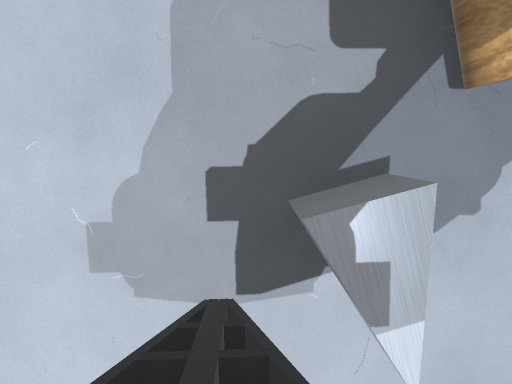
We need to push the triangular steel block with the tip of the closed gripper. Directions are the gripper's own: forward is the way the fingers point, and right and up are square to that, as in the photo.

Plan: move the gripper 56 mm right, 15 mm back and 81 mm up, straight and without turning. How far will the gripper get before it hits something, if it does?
About 33 mm
